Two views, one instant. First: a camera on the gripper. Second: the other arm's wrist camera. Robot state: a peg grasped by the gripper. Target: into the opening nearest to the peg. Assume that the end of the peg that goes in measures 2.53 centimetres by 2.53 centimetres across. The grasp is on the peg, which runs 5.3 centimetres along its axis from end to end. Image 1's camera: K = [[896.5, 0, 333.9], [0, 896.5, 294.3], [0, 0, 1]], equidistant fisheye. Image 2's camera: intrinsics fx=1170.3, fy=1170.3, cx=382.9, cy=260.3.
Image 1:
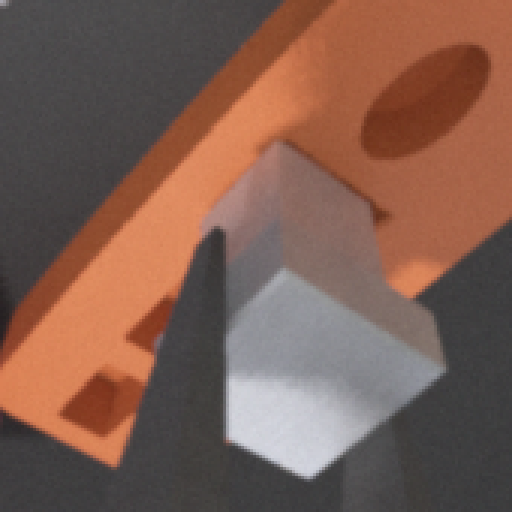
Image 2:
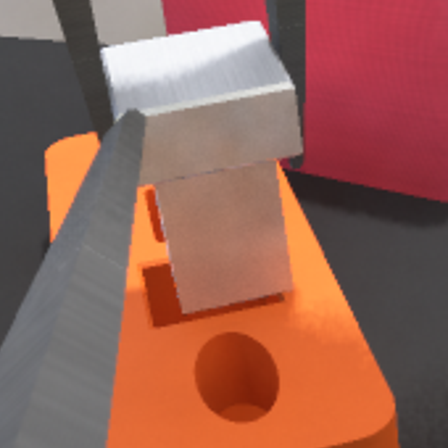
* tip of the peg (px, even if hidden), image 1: [285, 209]
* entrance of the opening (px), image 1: [295, 222]
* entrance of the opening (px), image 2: [208, 281]
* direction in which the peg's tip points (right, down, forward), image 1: [-0.08, -0.64, 0.77]
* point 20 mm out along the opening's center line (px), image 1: [294, 282]
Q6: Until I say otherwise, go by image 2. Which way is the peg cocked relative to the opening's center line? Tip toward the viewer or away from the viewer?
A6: away
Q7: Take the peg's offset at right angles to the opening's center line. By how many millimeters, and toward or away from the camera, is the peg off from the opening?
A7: 2.1 mm toward the camera.
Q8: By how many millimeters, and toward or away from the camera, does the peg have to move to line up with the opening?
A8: 2.1 mm away from the camera.
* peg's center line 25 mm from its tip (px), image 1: [290, 283]
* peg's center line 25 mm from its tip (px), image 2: [213, 181]
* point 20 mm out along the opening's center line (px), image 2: [195, 206]
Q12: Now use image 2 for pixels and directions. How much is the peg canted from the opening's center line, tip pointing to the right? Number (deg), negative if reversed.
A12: 0.9
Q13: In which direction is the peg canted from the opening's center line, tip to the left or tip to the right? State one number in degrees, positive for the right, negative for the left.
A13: 0.9
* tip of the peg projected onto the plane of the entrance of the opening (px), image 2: [231, 282]
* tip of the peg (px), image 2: [229, 274]
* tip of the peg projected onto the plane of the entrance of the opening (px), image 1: [285, 203]
